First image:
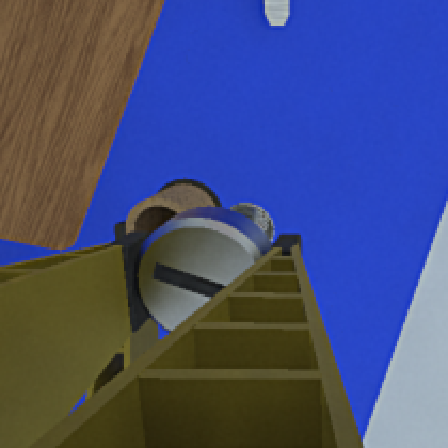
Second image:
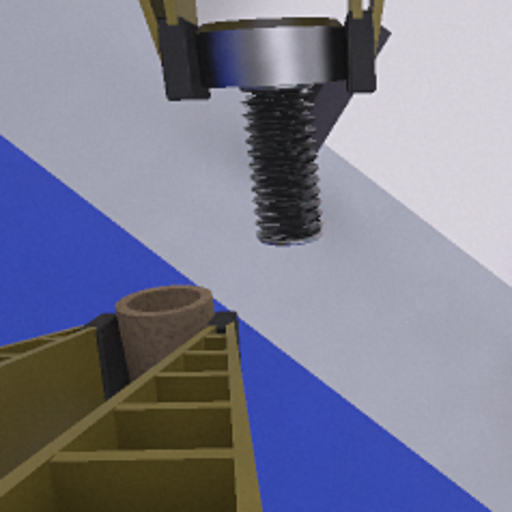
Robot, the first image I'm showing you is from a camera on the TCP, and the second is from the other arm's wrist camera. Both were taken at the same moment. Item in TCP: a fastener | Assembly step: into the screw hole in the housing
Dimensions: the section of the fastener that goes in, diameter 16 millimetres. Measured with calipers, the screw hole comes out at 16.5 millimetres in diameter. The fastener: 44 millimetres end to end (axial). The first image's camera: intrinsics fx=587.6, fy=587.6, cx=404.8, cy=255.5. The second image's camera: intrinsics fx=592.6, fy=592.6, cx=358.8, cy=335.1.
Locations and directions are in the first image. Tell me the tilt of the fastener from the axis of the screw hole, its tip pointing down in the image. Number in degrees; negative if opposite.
-2.5

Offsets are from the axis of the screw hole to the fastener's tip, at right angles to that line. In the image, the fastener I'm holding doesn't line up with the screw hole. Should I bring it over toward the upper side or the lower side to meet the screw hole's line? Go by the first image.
lower

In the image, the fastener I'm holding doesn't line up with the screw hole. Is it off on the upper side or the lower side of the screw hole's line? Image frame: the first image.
upper

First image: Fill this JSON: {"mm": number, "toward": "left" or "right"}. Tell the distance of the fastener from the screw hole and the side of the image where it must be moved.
{"mm": 30.2, "toward": "left"}

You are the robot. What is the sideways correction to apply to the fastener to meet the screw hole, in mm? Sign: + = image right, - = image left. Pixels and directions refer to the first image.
-30.2 mm

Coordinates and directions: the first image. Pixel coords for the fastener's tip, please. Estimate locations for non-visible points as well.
(248, 228)

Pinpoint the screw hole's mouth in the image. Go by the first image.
(160, 231)

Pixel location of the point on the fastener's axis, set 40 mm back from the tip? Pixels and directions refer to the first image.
(206, 278)

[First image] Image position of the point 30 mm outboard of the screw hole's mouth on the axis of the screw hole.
(118, 260)

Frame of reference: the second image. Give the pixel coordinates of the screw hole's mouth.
(164, 299)

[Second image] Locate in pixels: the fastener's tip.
(290, 237)

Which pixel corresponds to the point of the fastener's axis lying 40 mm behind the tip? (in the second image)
(272, 47)

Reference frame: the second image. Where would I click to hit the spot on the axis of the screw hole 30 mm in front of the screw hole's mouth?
(141, 166)

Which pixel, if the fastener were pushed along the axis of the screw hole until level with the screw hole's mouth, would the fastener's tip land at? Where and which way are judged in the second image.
(294, 286)

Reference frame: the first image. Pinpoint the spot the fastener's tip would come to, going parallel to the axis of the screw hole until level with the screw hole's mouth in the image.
(257, 218)
